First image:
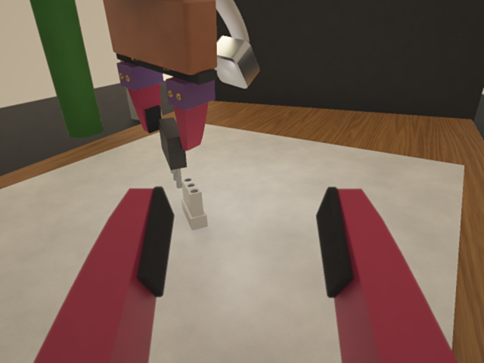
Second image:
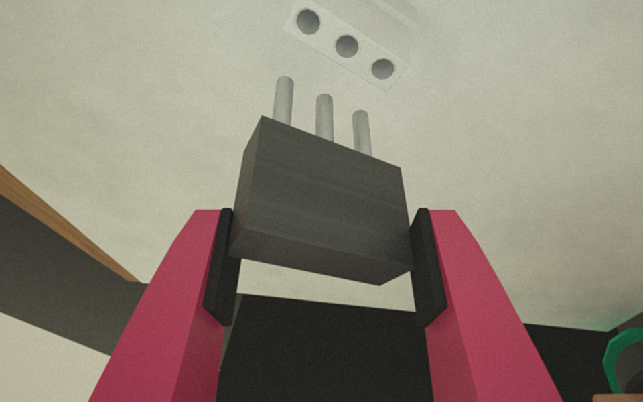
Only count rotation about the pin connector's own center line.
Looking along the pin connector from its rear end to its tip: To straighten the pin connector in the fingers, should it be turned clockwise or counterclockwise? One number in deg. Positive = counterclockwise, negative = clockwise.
28

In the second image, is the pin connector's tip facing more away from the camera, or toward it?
Away
